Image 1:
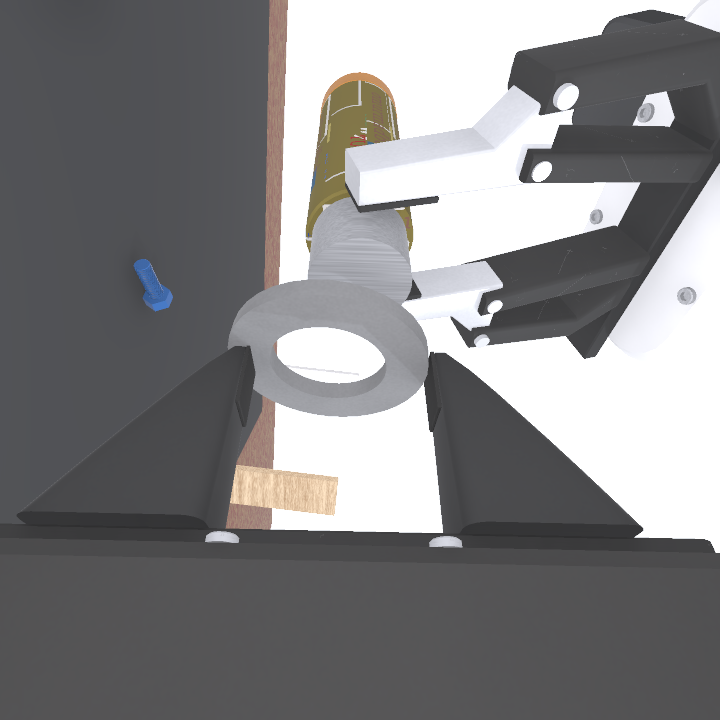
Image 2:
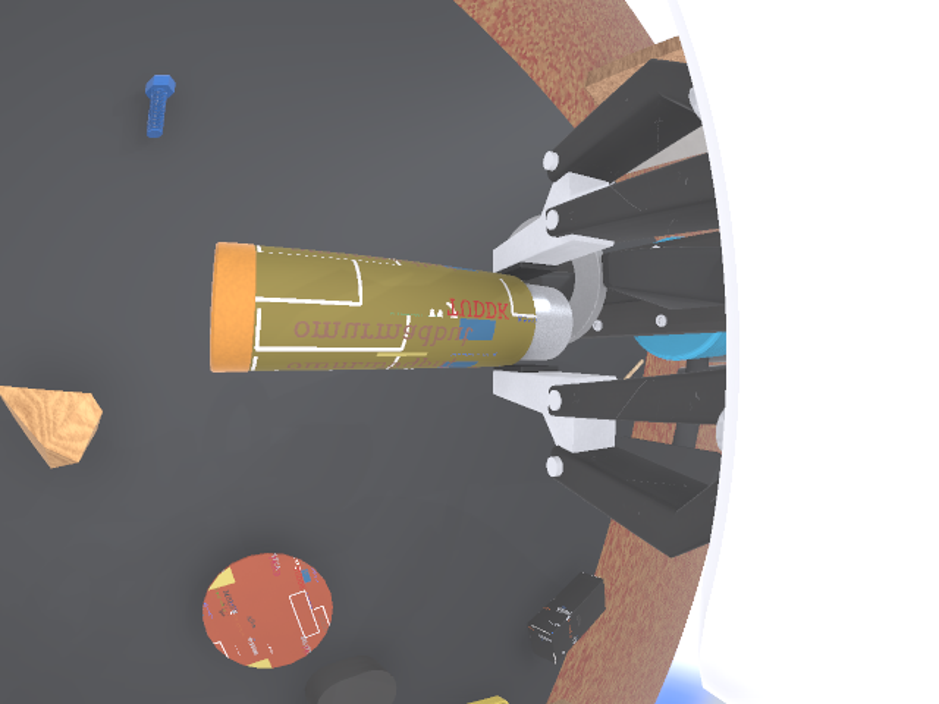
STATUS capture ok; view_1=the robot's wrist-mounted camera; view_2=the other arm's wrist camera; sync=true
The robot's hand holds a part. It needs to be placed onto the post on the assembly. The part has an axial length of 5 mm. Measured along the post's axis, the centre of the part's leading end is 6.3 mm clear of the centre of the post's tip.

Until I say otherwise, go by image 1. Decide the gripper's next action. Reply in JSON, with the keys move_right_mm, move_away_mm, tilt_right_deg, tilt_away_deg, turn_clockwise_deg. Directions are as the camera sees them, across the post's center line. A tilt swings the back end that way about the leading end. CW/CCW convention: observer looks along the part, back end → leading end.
{"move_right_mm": 6.7, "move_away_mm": -16.4, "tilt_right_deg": 4, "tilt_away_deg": -4, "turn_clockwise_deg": 0}

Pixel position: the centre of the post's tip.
(359, 283)

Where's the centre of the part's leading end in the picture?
(329, 350)

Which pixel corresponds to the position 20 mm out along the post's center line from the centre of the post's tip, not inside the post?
(360, 346)

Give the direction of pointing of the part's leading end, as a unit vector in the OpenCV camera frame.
[0.08, -0.79, 0.60]

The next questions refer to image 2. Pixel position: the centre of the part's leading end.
(542, 279)

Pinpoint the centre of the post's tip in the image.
(544, 323)

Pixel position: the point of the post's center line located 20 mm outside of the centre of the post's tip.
(582, 326)

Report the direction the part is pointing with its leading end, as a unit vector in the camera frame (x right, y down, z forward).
[-0.76, 0.07, -0.65]

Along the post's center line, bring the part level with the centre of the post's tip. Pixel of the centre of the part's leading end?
(530, 277)

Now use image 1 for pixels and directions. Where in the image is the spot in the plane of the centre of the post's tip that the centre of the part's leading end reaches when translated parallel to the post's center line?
(330, 332)
